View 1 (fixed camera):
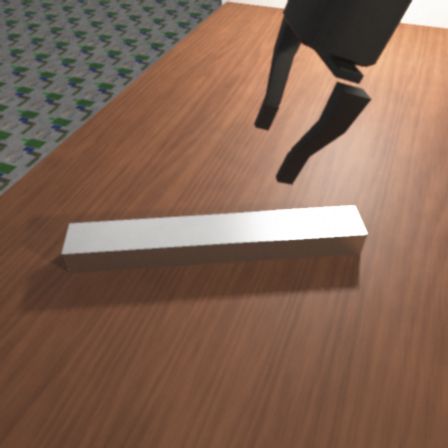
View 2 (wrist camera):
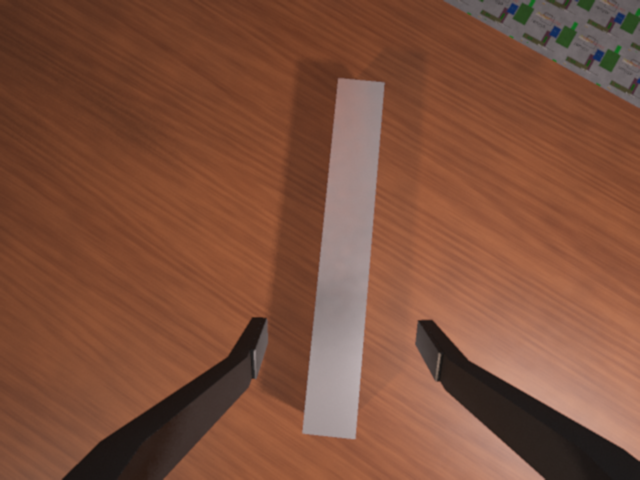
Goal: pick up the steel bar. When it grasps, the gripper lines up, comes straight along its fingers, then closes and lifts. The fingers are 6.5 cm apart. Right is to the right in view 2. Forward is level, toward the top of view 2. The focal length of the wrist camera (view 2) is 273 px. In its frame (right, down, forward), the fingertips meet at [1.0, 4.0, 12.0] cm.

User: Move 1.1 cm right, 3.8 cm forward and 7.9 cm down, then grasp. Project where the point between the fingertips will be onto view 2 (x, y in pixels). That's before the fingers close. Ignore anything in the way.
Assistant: [347, 254]

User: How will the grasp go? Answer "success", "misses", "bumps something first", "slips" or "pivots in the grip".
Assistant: misses

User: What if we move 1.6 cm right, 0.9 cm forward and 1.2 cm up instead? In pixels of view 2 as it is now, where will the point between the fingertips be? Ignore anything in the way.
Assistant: [383, 314]

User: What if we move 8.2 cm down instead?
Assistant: [332, 305]

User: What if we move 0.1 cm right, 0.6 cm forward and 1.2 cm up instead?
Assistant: [345, 322]

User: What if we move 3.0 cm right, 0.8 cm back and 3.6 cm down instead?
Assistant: [389, 331]

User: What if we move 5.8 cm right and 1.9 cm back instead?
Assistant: [477, 376]

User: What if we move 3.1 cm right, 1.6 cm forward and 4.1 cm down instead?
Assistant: [387, 287]

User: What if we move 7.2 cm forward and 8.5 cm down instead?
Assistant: [332, 211]

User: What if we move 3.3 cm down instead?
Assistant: [337, 317]
